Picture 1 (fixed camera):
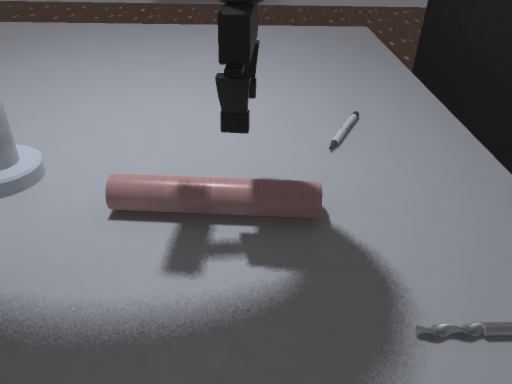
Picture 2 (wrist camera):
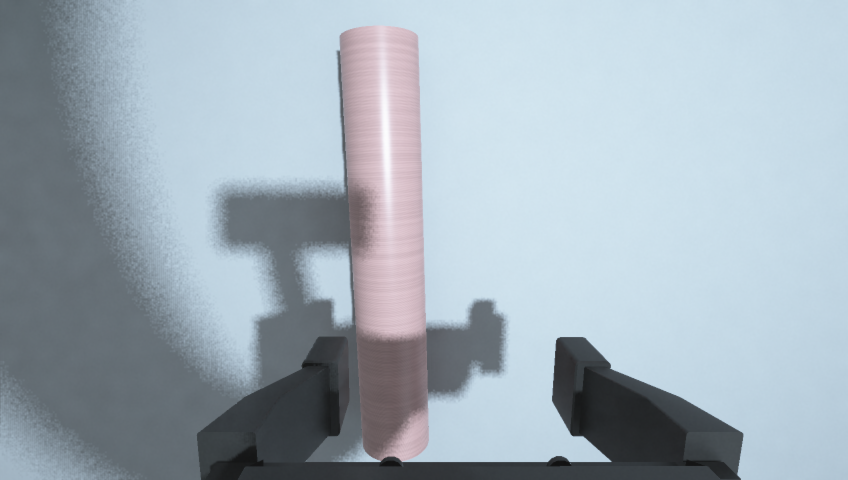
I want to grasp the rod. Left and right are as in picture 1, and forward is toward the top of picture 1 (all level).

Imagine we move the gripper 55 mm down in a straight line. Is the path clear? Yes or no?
Yes
